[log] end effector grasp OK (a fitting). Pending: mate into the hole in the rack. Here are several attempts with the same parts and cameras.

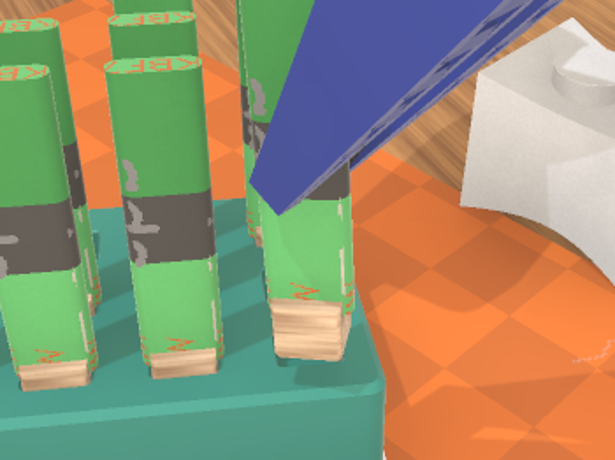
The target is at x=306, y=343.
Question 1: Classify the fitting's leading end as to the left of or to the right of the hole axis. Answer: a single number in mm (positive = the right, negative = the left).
1.3
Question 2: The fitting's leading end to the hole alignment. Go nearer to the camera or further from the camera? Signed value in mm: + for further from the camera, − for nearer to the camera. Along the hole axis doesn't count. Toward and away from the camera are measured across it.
9.1
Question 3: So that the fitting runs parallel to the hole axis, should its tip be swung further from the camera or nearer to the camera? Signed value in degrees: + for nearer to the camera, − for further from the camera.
0
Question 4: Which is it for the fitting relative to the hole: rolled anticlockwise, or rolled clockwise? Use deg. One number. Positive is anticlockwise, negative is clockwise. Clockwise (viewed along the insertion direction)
-19
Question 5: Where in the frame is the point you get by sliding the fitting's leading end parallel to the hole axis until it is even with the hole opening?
x=314, y=374
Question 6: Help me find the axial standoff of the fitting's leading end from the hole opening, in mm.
7.6

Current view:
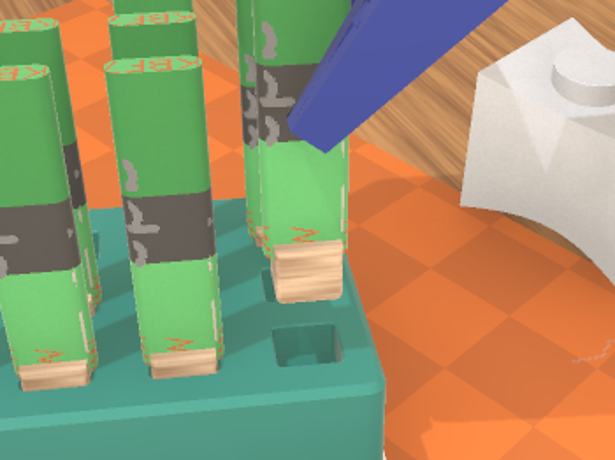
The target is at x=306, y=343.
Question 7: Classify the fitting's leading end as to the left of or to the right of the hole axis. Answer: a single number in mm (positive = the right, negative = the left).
0.0
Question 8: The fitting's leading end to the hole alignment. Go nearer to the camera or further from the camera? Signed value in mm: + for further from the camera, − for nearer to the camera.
0.0
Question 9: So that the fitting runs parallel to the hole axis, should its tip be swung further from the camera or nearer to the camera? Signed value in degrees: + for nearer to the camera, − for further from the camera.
0
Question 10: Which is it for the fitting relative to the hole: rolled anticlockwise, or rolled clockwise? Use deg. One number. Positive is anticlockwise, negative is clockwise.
0
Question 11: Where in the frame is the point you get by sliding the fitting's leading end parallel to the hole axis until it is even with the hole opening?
x=306, y=343
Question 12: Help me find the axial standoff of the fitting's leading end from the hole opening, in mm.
13.1

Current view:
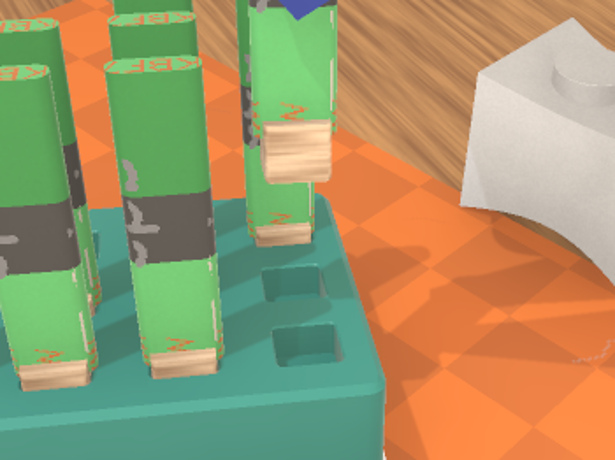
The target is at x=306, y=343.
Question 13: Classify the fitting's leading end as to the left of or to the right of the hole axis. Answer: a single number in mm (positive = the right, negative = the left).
-1.5
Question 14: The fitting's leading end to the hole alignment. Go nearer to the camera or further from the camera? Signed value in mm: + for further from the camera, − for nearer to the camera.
-12.2
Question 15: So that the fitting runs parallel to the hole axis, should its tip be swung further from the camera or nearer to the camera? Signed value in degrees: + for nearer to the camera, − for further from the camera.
-8
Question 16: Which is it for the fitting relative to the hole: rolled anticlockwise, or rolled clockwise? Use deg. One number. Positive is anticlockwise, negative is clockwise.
-1
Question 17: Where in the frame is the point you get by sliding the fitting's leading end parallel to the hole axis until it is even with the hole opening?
x=298, y=305
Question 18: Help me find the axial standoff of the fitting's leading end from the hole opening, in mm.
28.7

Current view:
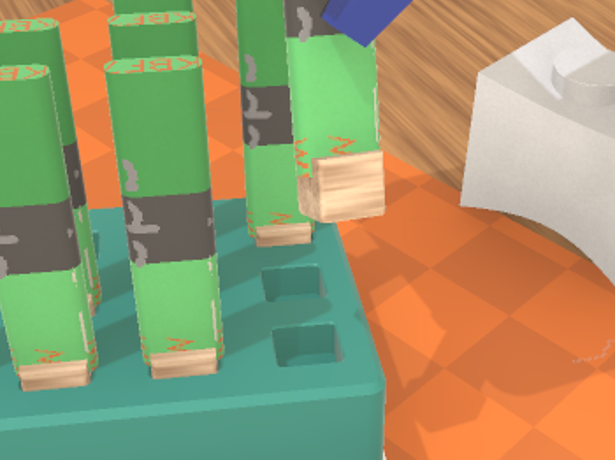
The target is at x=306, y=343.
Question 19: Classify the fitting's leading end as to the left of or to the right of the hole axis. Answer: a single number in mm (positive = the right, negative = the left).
6.1
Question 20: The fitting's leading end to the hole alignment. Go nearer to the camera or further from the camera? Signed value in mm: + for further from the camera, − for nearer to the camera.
0.9
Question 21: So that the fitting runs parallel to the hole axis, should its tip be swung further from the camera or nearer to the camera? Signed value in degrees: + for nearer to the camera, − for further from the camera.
-18
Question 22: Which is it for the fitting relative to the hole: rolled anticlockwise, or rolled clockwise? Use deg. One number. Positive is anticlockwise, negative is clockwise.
14
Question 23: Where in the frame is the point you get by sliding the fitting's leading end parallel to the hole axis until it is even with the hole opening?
x=340, y=346
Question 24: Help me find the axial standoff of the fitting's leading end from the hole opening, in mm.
27.6
